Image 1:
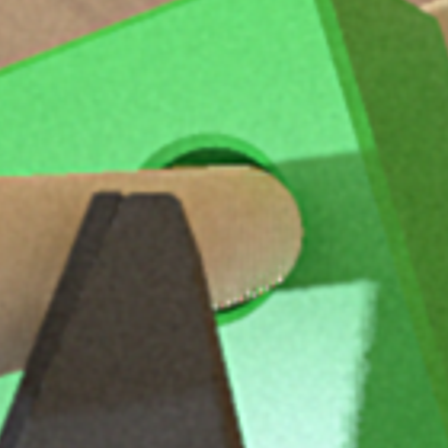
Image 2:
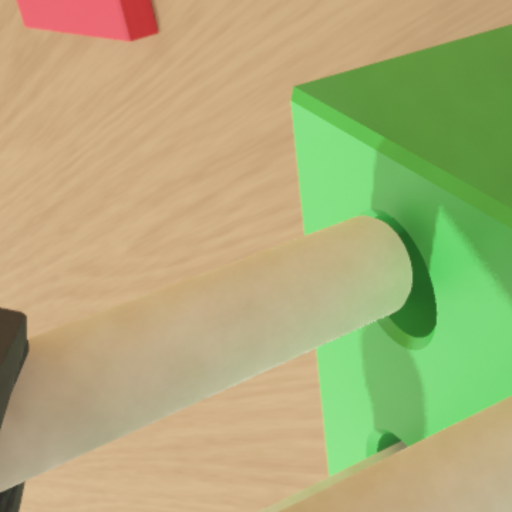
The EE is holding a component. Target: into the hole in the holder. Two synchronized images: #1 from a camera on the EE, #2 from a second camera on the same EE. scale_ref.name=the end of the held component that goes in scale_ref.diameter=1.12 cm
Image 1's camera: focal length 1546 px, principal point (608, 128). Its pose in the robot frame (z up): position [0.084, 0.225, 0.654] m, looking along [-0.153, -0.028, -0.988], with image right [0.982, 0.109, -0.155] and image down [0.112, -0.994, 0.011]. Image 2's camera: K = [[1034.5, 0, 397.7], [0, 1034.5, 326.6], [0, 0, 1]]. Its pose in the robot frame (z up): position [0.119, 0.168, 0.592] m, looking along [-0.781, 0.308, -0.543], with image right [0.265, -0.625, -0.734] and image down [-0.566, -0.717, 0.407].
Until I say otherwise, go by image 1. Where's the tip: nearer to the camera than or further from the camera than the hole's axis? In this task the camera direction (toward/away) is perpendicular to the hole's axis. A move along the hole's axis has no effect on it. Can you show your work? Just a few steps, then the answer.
Image 1: tip at (240, 231), hole at (204, 229)
Image 2: tip at (380, 262), hole at (391, 280)
Let g be the gap along the axis, d the offset away from image 1's camera, and s the offset downward in image 1
s ≈ -0.2 mm
In image 1 it looks -2.9 mm out along the axis: 0.44 g + 0.9 d = -2.9
In image 2 it looks 0.4 mm out along the axis: 0.88 g + 0.41 d - 0.22 s = 0.4
Solving: g = 2.5 mm, d = -4.4 mm
So: nearer
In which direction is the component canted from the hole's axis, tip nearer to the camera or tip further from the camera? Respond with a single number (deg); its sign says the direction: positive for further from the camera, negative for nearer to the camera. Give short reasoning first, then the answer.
If it were straight, the component would be seen about 25° from end-on
It's seen about 18° from end-on
Its rear end leans 25 - 18 = 7° nearer to the camera, so its tip points further from the camera
So: 7
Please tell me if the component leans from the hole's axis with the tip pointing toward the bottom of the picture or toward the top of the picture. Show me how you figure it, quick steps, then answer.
Tip at (240, 231)
30 mm back along its center line: (95, 257)
If it were straight, that would be at (45, 210)
The difference has a component of 41.6 px toward the bottom of the picture
At about 15.31 px/mm, that's 41.6 / 15.31 = 2.7 mm
Its rear end leans asin(2.7 / 30) = 5° that way, so its tip points toward the top of the picture
So: up
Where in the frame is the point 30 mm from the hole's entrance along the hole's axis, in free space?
(6, 209)
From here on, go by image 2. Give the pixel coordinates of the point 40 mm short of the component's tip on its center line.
(37, 404)
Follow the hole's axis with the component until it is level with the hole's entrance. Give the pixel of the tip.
(399, 255)
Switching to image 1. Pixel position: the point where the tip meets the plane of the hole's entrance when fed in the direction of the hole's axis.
(252, 232)
